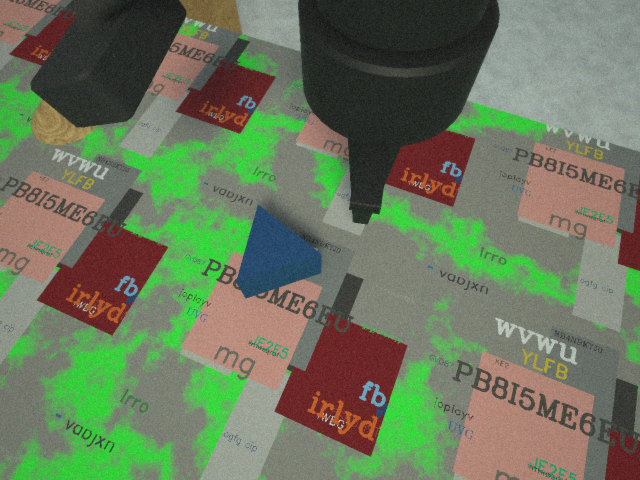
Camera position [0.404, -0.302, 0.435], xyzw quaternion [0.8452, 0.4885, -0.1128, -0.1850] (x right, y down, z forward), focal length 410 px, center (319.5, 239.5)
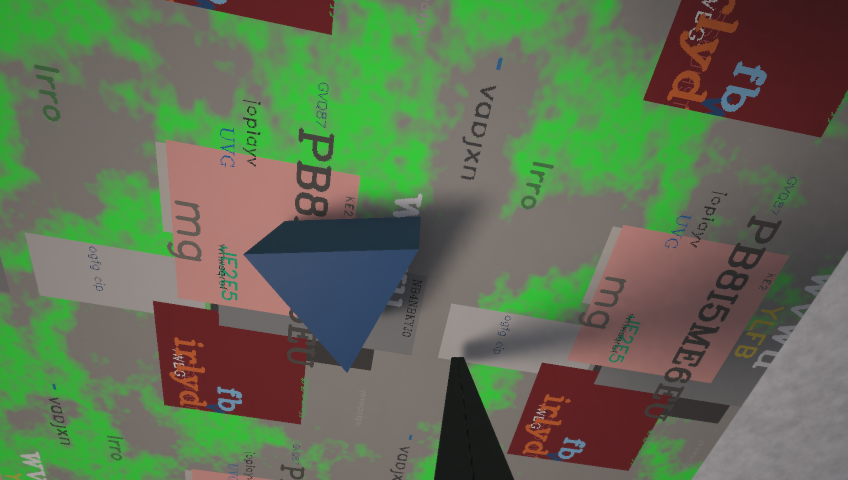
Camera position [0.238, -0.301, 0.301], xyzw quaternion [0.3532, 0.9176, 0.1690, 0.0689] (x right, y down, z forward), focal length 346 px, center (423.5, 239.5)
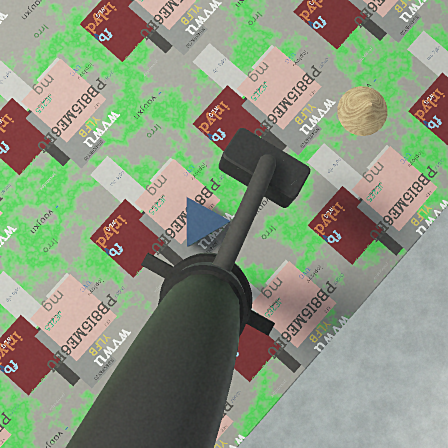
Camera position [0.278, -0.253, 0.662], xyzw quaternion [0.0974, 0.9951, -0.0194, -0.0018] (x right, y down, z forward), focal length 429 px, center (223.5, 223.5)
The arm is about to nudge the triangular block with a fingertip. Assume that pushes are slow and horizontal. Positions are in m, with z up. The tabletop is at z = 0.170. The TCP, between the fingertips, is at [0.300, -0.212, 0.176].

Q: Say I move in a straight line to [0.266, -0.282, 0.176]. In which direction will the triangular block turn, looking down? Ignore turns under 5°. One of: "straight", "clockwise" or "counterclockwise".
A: counterclockwise
